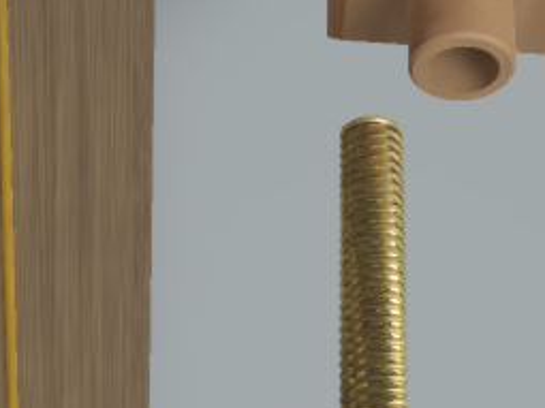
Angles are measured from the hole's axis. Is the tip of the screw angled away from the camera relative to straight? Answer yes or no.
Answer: no

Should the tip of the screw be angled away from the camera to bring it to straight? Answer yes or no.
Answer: yes

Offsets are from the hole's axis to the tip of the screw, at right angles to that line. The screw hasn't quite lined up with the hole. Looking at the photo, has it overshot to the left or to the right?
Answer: It has overshot to the left.

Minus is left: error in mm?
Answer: -9 mm

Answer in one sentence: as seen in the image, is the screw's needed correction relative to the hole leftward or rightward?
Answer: Its needed correction is rightward.

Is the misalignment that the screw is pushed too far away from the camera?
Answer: No

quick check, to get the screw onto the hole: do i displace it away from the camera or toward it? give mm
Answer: away from the camera, 1 mm
